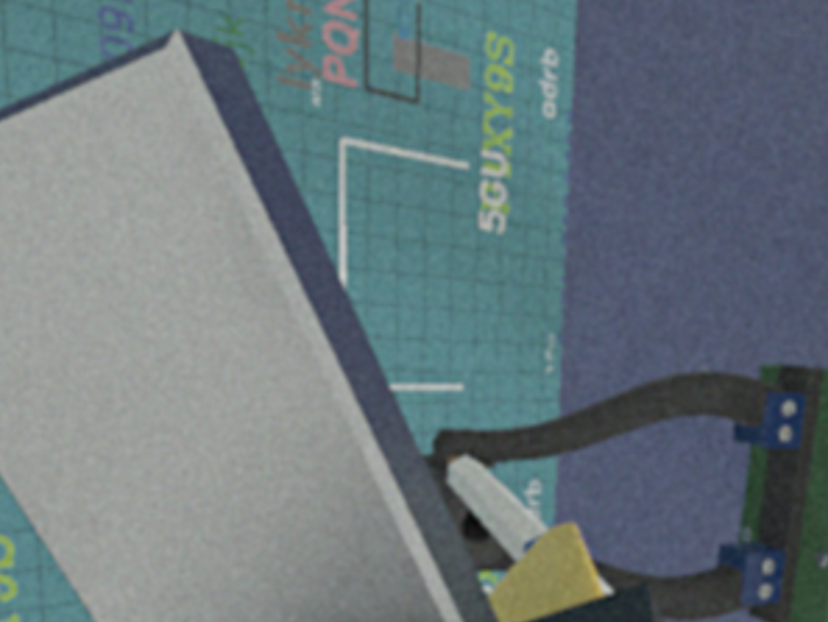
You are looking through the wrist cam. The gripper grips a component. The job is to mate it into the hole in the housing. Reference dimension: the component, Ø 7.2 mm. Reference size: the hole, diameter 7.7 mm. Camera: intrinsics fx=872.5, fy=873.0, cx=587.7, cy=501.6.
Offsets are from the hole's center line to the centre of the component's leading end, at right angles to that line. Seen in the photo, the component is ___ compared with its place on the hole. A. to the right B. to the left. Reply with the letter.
B
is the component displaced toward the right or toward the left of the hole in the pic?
toward the left
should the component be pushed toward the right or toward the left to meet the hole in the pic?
toward the right
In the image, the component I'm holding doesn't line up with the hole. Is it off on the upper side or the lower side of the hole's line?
upper
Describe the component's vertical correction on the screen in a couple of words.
Move it down
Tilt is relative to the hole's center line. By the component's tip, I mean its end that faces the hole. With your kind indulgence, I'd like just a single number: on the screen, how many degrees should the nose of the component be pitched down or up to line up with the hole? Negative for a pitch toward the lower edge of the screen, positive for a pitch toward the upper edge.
-6°
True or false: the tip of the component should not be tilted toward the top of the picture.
True
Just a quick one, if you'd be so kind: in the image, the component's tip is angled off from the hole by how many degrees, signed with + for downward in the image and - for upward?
-6°
